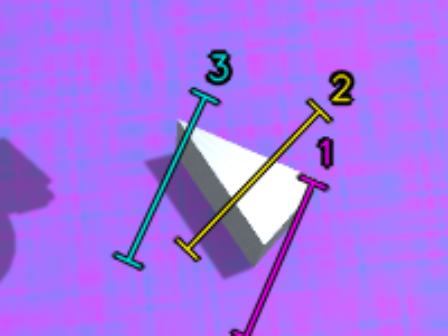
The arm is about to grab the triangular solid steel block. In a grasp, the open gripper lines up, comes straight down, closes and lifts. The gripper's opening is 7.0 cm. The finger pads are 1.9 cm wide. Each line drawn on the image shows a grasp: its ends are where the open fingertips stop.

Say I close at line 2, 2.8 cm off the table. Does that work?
Yes.
